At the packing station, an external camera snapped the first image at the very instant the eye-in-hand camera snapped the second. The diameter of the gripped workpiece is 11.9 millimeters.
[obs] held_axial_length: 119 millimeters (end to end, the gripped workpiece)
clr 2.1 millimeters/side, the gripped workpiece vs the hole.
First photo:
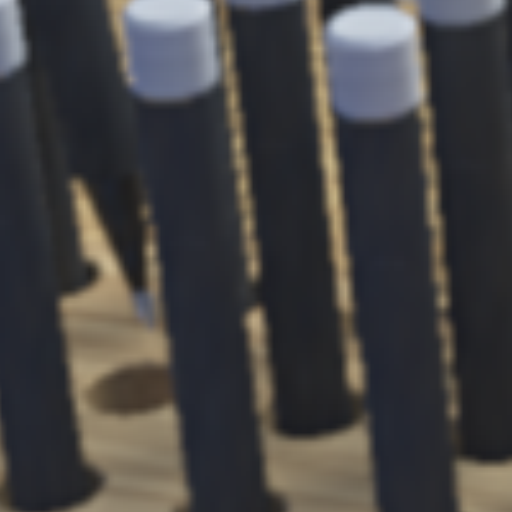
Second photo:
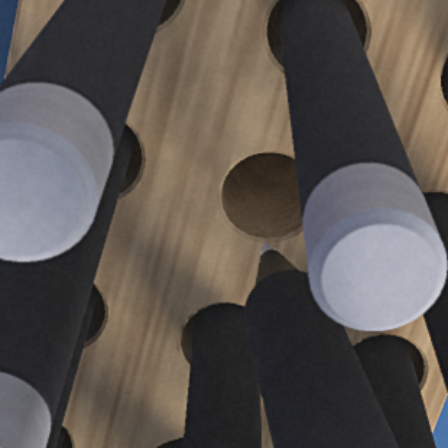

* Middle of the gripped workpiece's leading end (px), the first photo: [150, 328]
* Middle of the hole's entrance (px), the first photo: [135, 387]
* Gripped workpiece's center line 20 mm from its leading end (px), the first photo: [119, 206]
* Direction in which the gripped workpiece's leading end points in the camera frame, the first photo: [0.22, 0.89, 0.40]
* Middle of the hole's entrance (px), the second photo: [269, 197]
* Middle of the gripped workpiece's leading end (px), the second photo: [266, 246]
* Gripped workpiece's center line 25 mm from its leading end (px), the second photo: [286, 307]
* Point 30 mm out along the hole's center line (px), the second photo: [273, 285]
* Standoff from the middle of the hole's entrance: 10.6 mm
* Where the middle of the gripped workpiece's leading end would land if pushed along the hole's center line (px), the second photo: [265, 217]
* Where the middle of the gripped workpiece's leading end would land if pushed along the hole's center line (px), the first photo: [158, 389]
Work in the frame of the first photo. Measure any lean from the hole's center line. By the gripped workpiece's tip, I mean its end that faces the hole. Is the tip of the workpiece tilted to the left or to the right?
The tip is tilted to the right.
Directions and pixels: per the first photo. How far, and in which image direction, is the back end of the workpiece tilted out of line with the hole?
5.9° to the left
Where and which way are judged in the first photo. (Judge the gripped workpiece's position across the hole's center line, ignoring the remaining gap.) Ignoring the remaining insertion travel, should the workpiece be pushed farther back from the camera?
Yes.
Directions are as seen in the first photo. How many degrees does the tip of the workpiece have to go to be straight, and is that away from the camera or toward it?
7.2°, away from the camera
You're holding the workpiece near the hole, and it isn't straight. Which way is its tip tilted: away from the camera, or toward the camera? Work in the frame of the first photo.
toward
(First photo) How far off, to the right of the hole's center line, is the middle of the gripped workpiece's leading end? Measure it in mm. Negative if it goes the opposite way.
3.5
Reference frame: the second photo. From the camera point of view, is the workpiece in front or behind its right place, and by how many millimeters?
Behind, 3.7 mm
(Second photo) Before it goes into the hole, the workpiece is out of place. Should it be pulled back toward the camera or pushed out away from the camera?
Pulled back
